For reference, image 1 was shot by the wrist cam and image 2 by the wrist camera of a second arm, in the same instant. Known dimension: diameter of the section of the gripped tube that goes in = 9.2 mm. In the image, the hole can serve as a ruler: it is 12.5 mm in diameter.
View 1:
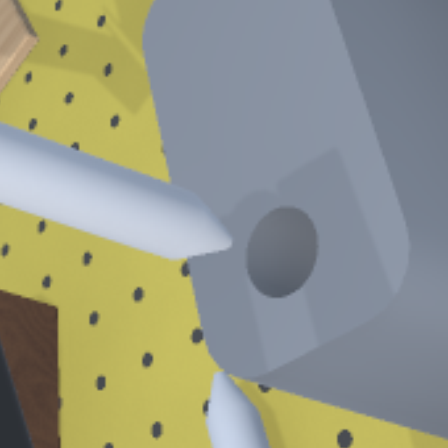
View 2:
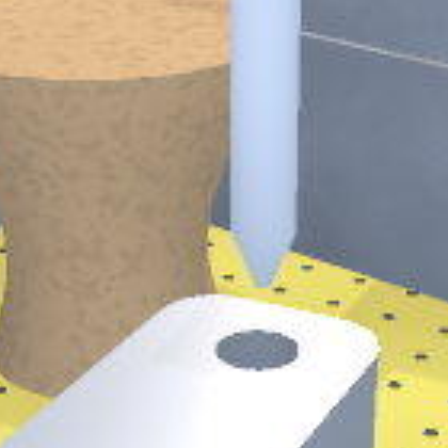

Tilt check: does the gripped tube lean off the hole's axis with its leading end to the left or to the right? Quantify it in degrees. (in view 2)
0°

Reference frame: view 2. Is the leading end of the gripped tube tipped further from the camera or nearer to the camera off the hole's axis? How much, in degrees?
0°

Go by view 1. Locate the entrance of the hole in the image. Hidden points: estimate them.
[281, 251]

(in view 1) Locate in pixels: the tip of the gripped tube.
[226, 240]

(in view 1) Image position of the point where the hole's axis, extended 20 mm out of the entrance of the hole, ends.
[168, 212]

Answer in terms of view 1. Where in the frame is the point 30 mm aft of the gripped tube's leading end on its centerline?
[45, 178]

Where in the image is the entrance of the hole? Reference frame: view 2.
[257, 349]

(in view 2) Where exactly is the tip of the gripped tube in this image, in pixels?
[263, 285]

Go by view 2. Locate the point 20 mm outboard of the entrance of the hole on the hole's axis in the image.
[258, 224]

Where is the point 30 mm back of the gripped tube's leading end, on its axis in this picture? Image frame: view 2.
[264, 83]

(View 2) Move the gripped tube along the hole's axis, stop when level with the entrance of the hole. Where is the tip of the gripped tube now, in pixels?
[262, 346]

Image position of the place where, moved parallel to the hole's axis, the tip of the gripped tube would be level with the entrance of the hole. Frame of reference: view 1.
[281, 260]

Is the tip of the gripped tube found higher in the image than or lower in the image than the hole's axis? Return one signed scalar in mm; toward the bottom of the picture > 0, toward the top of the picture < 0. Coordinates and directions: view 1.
1

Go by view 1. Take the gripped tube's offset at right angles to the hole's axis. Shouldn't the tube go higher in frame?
Yes

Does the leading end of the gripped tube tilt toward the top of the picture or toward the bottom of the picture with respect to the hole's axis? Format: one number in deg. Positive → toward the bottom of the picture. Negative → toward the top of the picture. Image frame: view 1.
0
